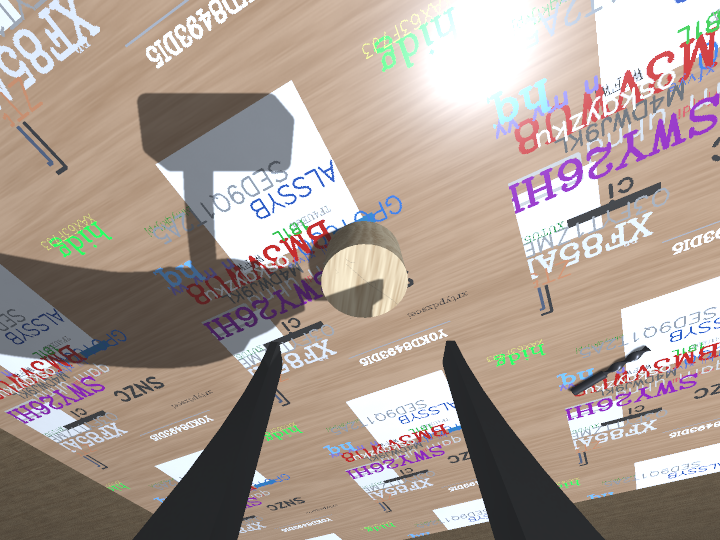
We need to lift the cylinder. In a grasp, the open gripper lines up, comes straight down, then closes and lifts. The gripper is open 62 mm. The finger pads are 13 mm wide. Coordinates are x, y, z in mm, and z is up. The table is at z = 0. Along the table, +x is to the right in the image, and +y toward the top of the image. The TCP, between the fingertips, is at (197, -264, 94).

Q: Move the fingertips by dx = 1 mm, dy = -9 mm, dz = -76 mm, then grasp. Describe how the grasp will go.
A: It's held firmly, and lifts cleanly.

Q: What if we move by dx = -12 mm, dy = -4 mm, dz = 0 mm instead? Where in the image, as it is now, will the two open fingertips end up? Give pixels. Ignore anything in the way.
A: (250, 360) and (410, 359)

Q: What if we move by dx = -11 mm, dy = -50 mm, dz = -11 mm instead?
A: (276, 410) and (402, 409)

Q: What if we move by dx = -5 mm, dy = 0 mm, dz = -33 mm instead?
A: (286, 301) and (417, 300)

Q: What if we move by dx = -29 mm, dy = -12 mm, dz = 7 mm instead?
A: (205, 389) and (369, 388)

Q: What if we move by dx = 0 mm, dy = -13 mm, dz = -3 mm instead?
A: (286, 369) and (437, 368)

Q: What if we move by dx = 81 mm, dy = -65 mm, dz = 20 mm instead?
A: (478, 496) and (622, 495)

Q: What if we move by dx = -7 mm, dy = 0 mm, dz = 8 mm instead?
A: (257, 367) and (430, 366)

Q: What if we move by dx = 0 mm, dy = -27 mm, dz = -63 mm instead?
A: (309, 308) and (412, 307)
